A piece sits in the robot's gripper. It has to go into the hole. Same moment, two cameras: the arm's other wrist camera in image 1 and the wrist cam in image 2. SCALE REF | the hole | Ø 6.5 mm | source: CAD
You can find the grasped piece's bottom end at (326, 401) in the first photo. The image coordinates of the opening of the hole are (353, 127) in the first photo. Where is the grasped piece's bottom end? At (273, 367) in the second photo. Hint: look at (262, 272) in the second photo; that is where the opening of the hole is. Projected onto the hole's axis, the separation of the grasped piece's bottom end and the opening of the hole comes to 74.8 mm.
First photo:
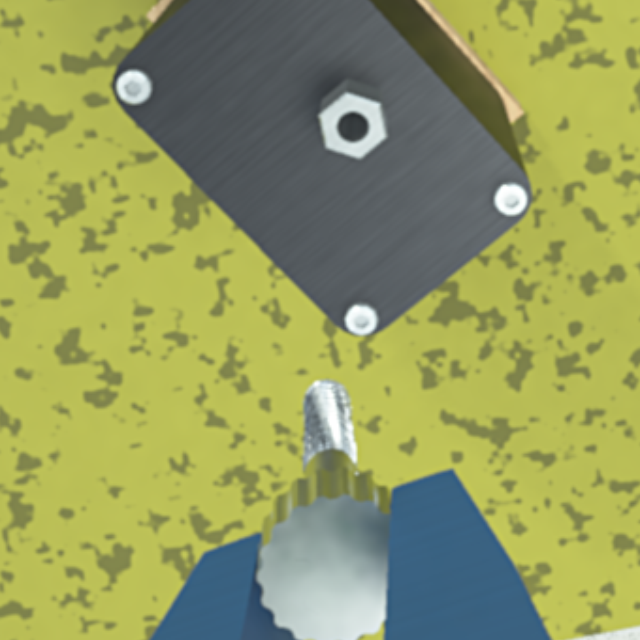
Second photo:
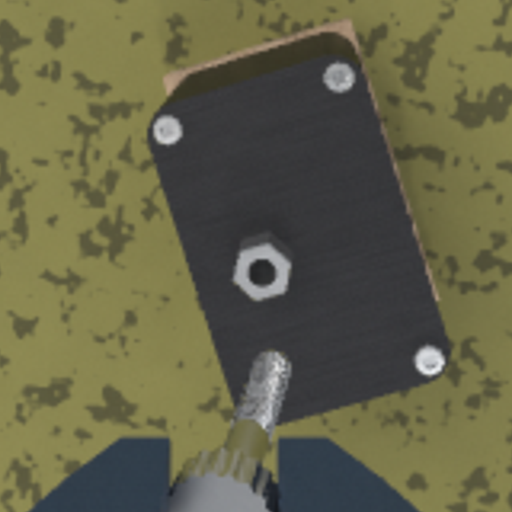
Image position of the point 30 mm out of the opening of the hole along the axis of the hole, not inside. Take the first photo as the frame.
(347, 189)
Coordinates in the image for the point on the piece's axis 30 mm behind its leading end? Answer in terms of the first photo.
(333, 524)
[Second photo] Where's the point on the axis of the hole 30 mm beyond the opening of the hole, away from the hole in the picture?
(255, 320)
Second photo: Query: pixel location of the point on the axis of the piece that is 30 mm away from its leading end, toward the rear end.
(232, 484)
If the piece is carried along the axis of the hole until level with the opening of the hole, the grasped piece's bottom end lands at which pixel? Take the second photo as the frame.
(284, 235)
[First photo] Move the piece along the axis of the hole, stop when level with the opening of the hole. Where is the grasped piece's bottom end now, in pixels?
(347, 174)
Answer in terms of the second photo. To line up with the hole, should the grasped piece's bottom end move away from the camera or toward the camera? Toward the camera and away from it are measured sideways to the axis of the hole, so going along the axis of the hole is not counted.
away
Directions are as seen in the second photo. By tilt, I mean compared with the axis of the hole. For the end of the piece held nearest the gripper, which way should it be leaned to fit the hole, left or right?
right
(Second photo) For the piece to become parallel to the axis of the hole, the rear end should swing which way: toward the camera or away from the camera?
toward
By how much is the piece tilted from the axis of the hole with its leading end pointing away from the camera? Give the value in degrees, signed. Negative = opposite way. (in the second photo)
-9
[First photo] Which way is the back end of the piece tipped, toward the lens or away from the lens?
Toward the lens
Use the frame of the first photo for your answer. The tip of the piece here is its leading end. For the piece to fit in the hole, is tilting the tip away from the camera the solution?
No
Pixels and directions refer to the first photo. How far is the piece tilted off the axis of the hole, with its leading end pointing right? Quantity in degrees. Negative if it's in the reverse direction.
-3
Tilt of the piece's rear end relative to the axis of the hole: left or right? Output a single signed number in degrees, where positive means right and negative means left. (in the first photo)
+3
